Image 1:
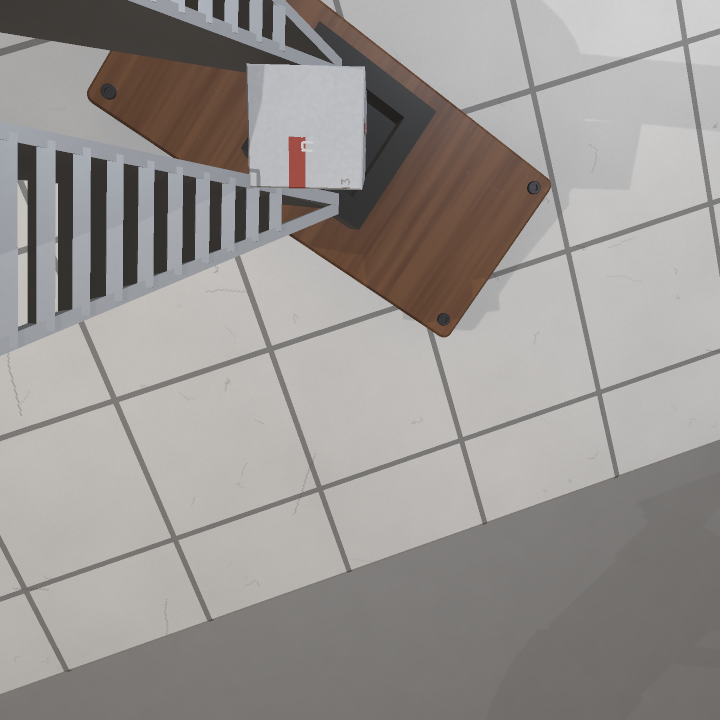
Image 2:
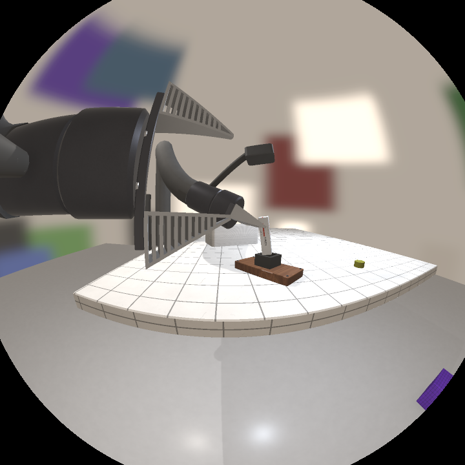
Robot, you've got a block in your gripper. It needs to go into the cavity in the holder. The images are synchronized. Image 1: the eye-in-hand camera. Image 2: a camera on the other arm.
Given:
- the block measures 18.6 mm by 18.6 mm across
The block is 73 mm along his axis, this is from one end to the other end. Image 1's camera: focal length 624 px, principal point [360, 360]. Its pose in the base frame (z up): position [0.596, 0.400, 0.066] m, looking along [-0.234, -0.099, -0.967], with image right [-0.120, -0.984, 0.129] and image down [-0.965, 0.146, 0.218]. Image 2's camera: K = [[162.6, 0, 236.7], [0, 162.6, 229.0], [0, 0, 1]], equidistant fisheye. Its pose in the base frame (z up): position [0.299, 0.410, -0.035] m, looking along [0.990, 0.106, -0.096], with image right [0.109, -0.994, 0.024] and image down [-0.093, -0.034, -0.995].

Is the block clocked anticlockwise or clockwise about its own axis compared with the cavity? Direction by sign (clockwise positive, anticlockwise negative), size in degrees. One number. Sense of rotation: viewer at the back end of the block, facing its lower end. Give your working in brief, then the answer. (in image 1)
Across its lower end, its midline runs from [331, 177] to [332, 104]
Matched to the cavity, that would run from [313, 170] to [350, 110]
So it's rolled about 33° anticlockwise
Answer: -33
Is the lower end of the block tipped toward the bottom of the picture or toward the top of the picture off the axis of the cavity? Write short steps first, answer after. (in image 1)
Lower end at [331, 141]
50 mm back along its center line: [316, 134]
If it were straight, that would be at [353, 110]
The difference has a component of 24.3 px toward the bottom of the picture
At about 5.45 px/mm, that's 24.3 / 5.45 = 4.5 mm
Its back end leans asin(4.5 / 50) = 5° that way, so its lower end points toward the top of the picture
Answer: Up
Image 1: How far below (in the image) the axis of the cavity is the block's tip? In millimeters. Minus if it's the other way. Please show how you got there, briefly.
Lower end at [331, 141], cavity at [339, 129]
Gap along the axis ≈ 2.3 mm
Pushed straight in, it lands at [331, 142]
Its miss has a component of 13.0 px toward the bottom of the picture
Scale that way ≈ 3.84 px/mm
Offset = 13.0 / 3.84 = 3.4 mm
Answer: 3.4
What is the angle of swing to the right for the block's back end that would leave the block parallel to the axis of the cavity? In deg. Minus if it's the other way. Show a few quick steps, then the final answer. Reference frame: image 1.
Lower end at [331, 141]
50 mm back along its center line: [316, 134]
If it were straight, that would be at [353, 110]
The difference has a component of 36.8 px to the left
At about 5.13 px/mm, that's 36.8 / 5.13 = 7.2 mm
Its back end leans asin(7.2 / 50) = 8° that way, so its lower end points to the right
Answer: 8
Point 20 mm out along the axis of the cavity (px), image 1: [348, 118]
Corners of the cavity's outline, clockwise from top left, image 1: [326, 58], [404, 117], [352, 197], [274, 141]
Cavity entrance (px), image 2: [268, 254]
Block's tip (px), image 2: [267, 253]
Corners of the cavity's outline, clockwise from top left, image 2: [259, 254], [267, 252], [277, 254], [269, 256]
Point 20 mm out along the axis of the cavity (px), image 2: [269, 244]
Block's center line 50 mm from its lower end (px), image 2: [264, 228]
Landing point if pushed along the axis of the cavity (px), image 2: [267, 254]
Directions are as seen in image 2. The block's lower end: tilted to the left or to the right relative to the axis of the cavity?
Right
